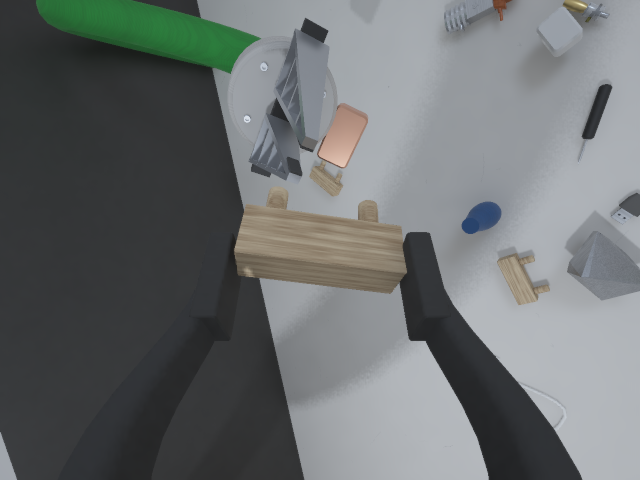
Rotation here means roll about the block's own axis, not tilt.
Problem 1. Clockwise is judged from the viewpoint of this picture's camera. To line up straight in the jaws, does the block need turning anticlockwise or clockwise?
anticlockwise
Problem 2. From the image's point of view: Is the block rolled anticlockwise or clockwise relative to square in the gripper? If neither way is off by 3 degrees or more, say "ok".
clockwise
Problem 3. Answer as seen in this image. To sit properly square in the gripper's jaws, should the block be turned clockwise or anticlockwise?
anticlockwise
